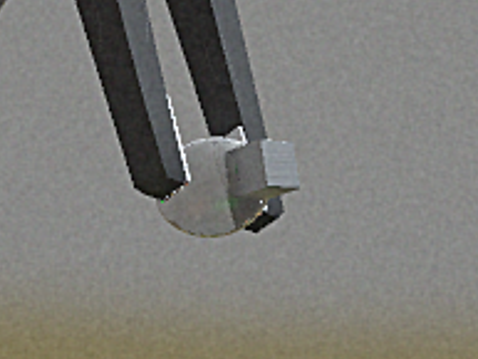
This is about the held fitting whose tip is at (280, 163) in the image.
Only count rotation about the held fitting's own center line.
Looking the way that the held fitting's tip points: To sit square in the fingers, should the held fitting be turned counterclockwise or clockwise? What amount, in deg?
counterclockwise, 12 degrees
